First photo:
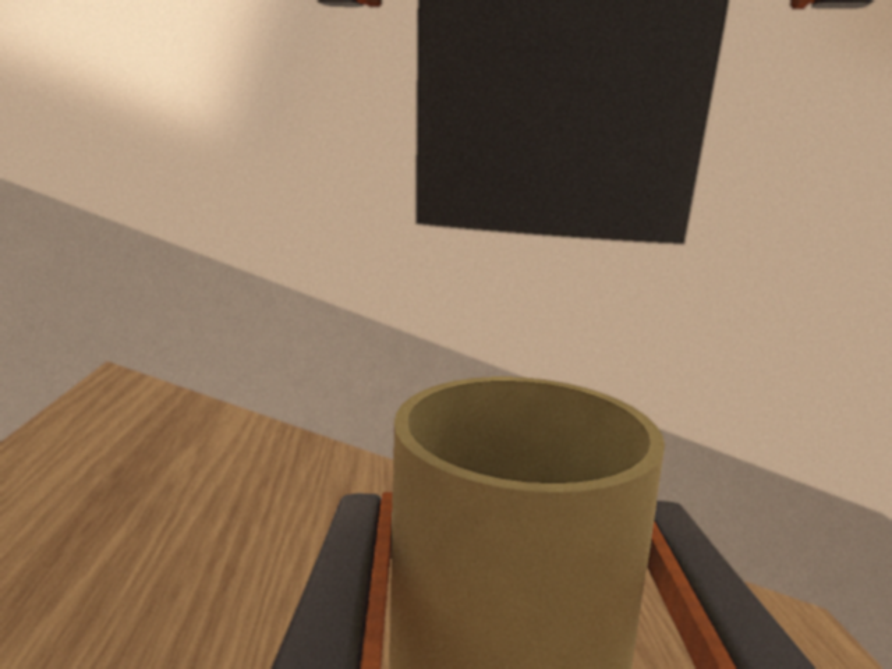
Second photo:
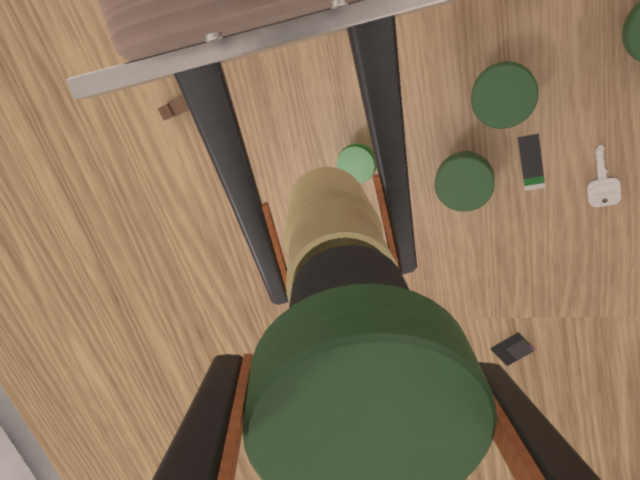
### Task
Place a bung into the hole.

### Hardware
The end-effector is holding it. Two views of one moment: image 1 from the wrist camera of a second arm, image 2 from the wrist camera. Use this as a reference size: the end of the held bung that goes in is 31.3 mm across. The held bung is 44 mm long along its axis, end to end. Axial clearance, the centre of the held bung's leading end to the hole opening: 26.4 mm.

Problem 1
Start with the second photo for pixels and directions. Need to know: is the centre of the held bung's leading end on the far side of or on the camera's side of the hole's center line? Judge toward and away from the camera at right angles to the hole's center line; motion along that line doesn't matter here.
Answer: Camera's side

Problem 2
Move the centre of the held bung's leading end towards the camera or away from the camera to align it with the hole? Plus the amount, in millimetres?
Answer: Away, 9 mm

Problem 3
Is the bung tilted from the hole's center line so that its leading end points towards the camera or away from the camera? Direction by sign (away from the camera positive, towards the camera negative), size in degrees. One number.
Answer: -9.5

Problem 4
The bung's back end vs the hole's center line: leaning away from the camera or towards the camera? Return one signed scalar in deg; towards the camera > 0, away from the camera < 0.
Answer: -9.5

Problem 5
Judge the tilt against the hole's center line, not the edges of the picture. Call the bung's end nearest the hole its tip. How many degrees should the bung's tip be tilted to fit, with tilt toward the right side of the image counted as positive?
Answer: -1.9°

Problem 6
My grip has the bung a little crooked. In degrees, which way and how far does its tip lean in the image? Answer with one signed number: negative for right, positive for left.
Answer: -1.9°

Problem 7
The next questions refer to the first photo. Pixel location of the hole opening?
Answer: [527, 423]

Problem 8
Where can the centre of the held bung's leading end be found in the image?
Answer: [546, 234]

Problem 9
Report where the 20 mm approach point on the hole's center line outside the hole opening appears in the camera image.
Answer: [539, 275]

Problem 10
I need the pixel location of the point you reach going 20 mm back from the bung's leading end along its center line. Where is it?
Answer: [564, 42]

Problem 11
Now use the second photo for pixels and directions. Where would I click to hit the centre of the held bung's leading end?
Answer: [348, 296]

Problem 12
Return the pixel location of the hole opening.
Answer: [343, 286]

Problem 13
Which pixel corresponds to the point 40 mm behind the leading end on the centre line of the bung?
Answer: [367, 420]

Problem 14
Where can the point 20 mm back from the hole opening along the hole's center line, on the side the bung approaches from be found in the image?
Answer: [349, 316]

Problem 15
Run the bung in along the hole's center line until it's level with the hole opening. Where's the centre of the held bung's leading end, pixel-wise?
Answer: [340, 260]

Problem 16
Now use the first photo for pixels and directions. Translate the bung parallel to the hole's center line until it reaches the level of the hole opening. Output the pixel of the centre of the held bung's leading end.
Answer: [528, 453]
